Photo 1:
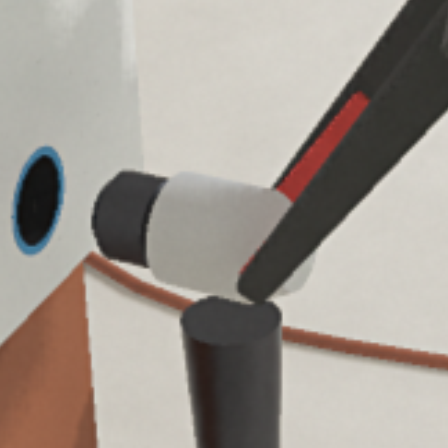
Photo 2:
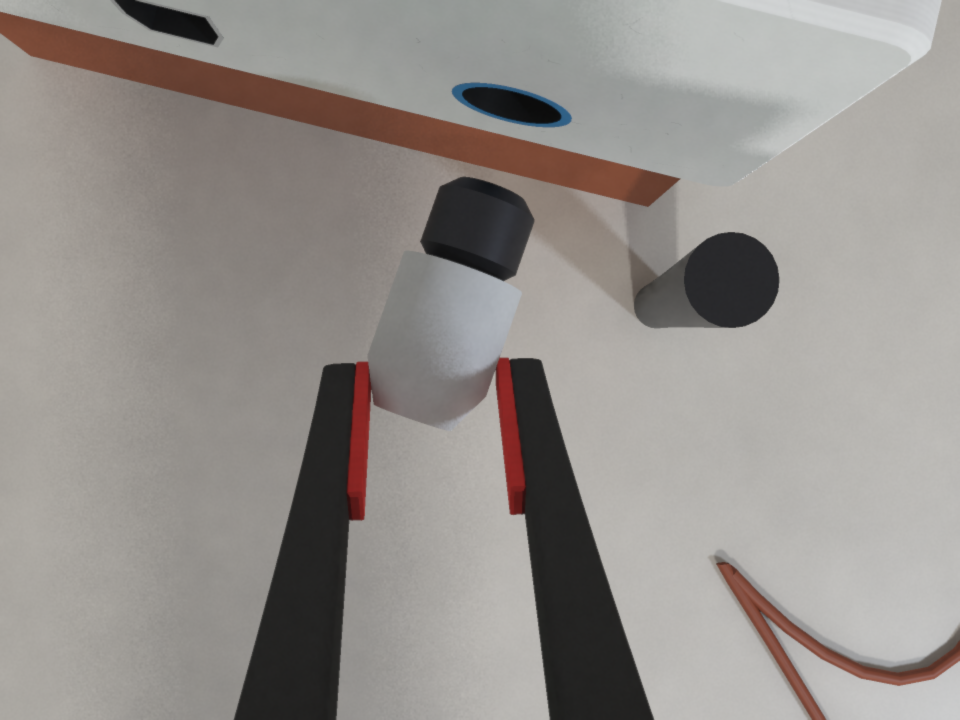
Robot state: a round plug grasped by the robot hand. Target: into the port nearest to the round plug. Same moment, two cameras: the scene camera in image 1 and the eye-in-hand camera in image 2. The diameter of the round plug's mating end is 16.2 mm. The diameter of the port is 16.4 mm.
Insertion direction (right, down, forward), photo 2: [0.23, -0.97, 0.02]
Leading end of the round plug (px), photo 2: (491,190)
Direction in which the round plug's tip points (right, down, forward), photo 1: [-0.88, -0.14, 0.46]
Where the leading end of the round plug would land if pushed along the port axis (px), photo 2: (512,105)
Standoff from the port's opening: 14.0 mm
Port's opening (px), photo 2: (511,105)
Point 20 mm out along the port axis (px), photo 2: (482,226)
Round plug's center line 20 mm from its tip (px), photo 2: (450,308)
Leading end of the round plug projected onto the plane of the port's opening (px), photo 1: (38,199)
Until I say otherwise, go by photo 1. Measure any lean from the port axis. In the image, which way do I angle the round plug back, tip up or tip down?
Tip down
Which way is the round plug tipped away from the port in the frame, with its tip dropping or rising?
rising
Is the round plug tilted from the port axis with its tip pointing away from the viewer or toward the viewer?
Away
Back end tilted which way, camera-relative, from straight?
Toward the camera.
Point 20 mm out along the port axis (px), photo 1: (139,217)
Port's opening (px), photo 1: (38,200)
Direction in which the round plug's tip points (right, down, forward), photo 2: [0.33, -0.94, 0.03]
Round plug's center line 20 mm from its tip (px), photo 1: (206,234)
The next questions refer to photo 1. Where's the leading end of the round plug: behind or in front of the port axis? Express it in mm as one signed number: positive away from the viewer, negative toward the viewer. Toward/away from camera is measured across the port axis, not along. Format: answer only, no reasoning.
0.0
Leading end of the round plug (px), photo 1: (108,212)
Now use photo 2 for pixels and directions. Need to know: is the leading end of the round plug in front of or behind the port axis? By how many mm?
0.1 mm in front
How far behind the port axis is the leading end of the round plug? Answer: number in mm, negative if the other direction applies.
-0.1
